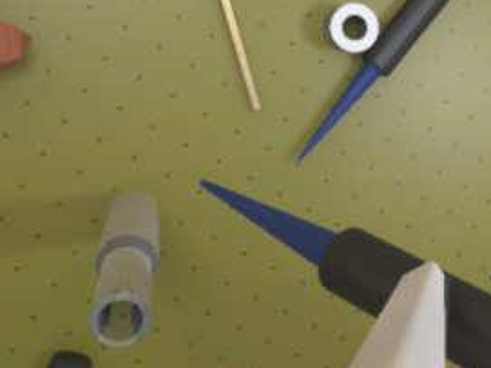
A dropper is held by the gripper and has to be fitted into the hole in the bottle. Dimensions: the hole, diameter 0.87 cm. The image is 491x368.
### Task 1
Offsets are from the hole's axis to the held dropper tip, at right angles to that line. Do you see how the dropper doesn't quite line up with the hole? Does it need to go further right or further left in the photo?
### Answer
It needs to go further left.
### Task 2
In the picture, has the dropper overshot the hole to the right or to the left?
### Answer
It has overshot to the right.
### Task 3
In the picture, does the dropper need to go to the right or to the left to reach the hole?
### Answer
It needs to go to the left.
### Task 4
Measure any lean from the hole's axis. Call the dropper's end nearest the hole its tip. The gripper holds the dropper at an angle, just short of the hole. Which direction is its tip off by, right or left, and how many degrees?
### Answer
Left, 30 degrees
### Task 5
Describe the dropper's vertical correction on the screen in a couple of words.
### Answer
Move it down
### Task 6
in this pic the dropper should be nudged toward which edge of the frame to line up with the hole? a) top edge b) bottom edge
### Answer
b
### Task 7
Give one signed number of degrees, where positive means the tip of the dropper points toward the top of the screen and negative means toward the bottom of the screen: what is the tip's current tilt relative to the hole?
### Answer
13
